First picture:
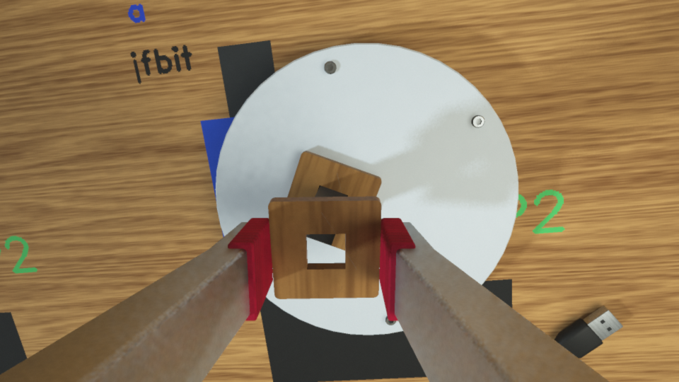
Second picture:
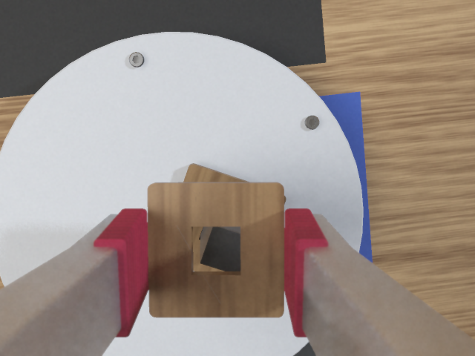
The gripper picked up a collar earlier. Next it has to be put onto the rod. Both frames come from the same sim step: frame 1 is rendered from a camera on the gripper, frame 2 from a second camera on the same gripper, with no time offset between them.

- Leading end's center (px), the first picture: [326, 246]
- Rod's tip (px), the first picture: [320, 225]
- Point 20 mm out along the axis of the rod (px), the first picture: [312, 247]
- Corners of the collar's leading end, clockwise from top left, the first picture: [269, 197], [380, 196], [377, 290], [276, 292]
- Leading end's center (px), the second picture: [216, 247]
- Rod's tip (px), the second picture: [226, 250]
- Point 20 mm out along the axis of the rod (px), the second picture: [230, 274]
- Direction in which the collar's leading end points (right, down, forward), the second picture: [0.02, -0.06, 1.00]
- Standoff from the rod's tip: 10 mm
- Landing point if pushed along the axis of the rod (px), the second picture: [215, 238]
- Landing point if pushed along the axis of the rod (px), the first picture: [329, 235]
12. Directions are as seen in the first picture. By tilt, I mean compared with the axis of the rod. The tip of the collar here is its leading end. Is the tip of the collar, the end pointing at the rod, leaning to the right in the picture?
No
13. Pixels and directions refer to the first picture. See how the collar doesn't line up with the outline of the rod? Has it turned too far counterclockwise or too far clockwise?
counterclockwise
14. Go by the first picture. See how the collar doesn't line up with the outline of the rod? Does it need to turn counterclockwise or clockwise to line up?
clockwise
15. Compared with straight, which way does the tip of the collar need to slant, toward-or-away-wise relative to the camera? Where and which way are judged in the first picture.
Away from the camera
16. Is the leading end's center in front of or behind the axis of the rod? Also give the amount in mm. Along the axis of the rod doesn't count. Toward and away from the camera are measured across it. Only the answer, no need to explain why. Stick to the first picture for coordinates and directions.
3 mm behind
